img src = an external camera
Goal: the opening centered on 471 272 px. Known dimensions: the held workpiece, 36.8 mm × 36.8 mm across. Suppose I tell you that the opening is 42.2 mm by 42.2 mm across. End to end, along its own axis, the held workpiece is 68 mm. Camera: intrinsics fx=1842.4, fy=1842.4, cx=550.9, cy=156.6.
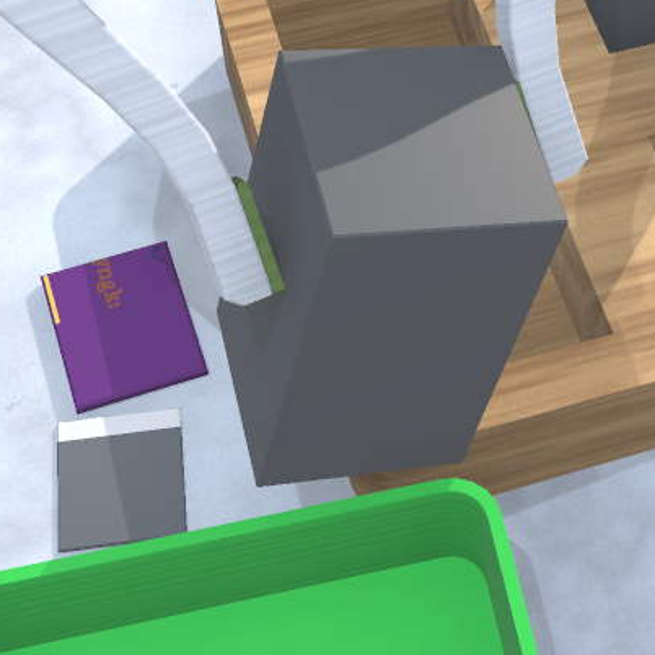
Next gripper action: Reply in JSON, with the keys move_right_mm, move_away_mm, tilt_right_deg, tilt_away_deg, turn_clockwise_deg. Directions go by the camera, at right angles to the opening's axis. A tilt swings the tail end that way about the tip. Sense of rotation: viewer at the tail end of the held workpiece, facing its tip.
{"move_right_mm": 25.6, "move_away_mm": 27.3, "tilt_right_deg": -14, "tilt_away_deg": -4, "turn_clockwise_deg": -2}
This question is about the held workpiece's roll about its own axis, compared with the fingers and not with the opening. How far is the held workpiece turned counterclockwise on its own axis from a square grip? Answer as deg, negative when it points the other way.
-10
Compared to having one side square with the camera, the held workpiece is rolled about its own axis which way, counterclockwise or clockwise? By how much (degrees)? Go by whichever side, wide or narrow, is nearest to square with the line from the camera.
counterclockwise, 28°
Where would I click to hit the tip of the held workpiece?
x=337, y=387
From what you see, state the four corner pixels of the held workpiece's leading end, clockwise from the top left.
x=216, y=311, x=410, y=296, x=461, y=463, x=256, y=488
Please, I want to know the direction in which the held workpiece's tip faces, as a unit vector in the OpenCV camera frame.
[-0.27, 0.65, 0.71]
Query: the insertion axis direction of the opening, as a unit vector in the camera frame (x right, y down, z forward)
[-0.04, 0.61, 0.80]
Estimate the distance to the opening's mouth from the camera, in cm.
35.3 cm
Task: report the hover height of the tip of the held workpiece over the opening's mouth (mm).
6.3 mm
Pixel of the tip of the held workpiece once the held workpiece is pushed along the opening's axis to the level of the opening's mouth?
x=339, y=404
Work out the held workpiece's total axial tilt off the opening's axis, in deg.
14°
